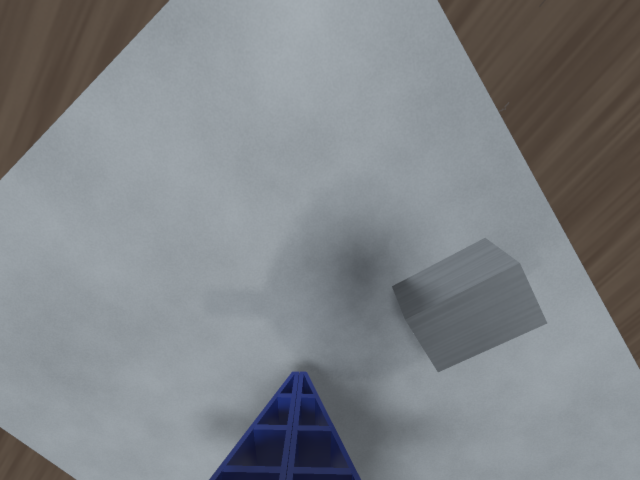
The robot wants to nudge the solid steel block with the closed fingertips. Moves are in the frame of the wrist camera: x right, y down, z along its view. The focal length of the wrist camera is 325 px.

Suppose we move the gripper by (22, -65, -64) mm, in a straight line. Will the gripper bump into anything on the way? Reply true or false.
false

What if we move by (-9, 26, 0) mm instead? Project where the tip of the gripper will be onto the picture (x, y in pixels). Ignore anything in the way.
(278, 444)

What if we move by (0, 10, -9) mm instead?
(298, 417)

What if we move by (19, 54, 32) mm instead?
(339, 459)

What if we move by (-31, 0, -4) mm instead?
(223, 386)

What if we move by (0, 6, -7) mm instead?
(298, 405)
